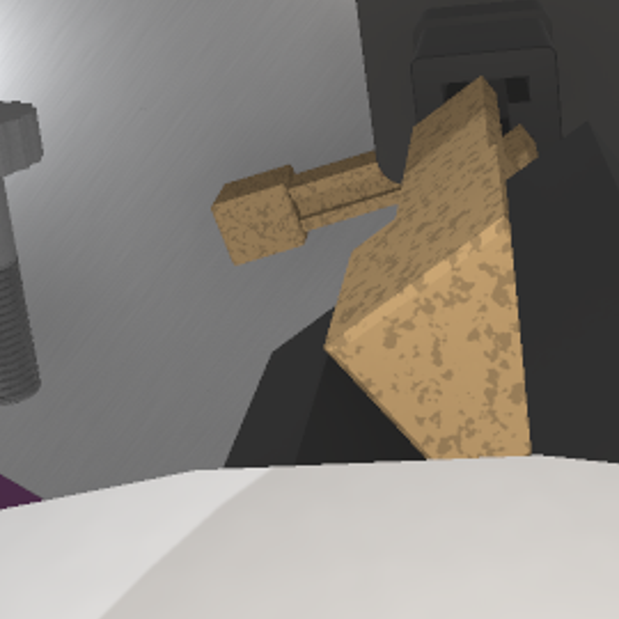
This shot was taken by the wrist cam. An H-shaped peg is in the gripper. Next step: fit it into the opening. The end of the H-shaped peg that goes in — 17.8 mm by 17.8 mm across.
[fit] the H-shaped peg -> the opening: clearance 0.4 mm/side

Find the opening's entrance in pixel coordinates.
(488, 122)

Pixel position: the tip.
(473, 134)

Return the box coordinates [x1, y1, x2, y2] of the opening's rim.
[442, 76, 534, 166]

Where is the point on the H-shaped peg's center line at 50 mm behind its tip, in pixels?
(477, 223)

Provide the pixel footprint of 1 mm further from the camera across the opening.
4.6

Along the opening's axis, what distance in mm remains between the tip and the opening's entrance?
6.1 mm

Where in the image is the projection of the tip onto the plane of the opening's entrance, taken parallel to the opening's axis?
(473, 126)

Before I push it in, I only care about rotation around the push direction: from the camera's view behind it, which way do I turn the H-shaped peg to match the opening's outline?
Clockwise

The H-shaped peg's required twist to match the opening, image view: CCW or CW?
CW

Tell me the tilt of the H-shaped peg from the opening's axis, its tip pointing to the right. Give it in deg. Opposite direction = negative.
-1

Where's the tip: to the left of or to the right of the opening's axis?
left

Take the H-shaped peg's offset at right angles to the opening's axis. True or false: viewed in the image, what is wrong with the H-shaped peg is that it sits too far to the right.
False

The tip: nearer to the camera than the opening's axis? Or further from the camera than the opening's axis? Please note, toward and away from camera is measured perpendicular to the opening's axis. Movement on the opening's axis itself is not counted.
further
